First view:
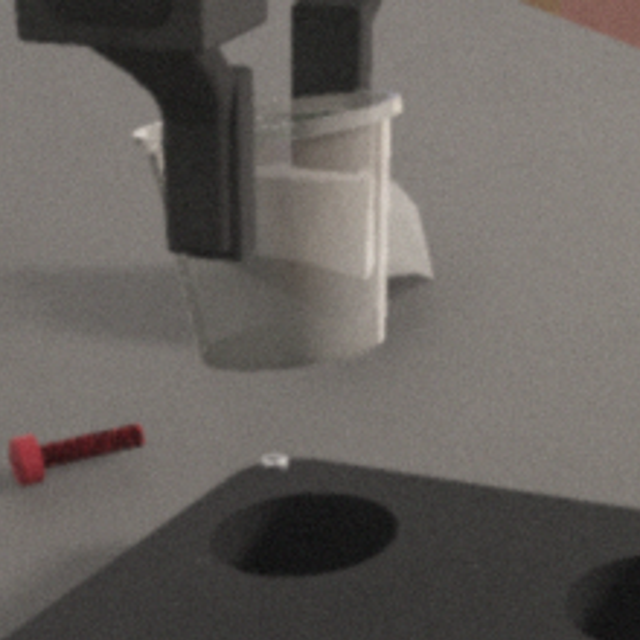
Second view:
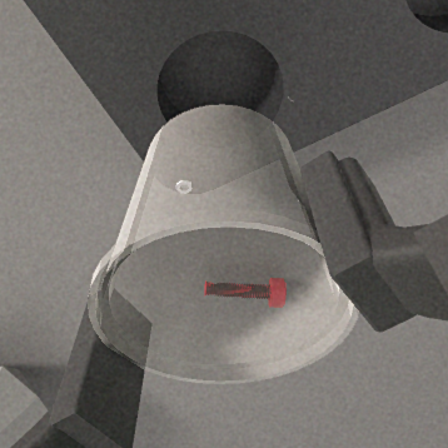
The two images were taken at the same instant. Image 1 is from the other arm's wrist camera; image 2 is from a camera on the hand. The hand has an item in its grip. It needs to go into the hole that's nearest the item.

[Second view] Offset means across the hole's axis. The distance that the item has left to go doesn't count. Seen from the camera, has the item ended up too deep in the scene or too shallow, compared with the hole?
Too deep

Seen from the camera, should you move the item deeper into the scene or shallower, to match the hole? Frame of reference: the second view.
Shallower

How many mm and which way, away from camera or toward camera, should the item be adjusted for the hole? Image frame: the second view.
1.1 mm toward the camera.

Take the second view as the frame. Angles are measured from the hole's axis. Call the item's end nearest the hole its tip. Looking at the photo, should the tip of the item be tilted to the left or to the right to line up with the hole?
To the left.

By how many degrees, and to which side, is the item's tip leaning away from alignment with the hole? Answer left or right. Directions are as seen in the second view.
3 degrees, right

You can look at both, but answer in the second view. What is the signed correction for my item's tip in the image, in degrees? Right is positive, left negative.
-3°

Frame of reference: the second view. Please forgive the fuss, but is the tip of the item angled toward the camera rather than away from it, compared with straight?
Yes

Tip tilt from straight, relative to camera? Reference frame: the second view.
6° toward the camera.

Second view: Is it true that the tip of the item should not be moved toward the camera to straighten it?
Yes

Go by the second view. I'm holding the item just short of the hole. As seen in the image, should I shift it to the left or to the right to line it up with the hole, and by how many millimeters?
To the right, 1.8 mm

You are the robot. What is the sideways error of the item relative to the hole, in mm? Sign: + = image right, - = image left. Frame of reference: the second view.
-1.8 mm

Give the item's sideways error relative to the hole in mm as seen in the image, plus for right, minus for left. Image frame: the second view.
-1.8 mm
